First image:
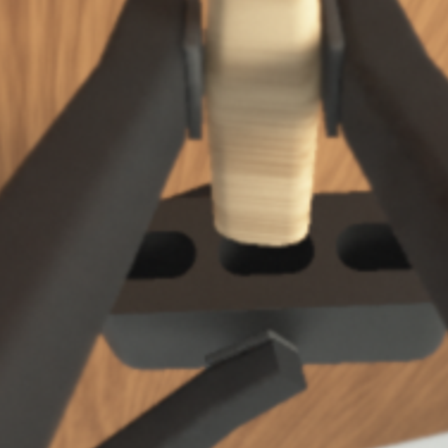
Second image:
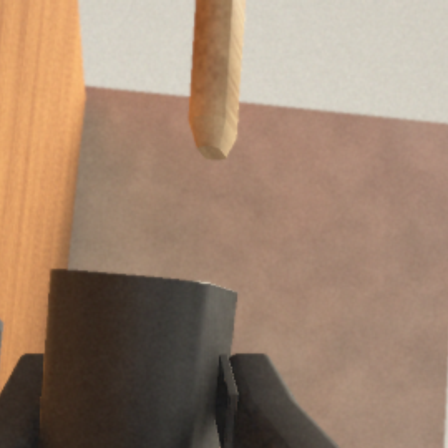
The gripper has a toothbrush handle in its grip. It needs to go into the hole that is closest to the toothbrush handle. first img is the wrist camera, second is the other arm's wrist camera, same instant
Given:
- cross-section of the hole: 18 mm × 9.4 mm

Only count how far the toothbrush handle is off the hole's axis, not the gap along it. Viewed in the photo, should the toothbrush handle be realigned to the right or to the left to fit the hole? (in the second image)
Left
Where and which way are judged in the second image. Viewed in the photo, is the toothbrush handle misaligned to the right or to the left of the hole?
Right
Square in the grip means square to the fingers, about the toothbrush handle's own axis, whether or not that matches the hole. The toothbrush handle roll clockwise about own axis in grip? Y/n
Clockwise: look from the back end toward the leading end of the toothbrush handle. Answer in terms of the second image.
Yes
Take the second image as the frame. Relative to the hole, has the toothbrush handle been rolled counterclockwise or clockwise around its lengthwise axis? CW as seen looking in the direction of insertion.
Clockwise
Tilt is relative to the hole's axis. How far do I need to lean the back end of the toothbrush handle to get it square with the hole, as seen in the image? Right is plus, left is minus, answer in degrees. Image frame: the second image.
2°
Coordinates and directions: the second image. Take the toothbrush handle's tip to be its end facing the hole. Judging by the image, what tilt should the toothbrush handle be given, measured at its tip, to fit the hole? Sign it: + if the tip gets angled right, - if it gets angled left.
-2°
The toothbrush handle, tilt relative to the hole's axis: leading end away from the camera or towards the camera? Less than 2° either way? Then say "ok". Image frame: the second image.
Towards
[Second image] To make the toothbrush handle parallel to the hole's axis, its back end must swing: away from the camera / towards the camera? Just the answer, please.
Towards
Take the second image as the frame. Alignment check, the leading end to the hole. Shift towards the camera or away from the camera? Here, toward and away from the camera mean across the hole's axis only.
Away
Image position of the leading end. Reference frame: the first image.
(260, 233)
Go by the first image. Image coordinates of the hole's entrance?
(266, 250)
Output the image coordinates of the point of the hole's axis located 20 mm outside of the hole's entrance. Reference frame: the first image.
(261, 206)
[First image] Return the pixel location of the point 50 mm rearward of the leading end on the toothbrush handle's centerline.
(262, 50)
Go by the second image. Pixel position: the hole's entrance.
(165, 283)
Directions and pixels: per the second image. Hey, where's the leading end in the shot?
(211, 153)
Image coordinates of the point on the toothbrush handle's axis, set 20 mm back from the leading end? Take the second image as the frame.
(219, 31)
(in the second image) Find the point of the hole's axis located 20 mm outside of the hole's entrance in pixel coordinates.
(176, 167)
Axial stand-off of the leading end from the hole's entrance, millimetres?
23 mm
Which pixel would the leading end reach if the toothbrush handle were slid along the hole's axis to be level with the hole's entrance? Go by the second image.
(197, 285)
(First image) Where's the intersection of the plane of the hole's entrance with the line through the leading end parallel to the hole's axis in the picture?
(266, 281)
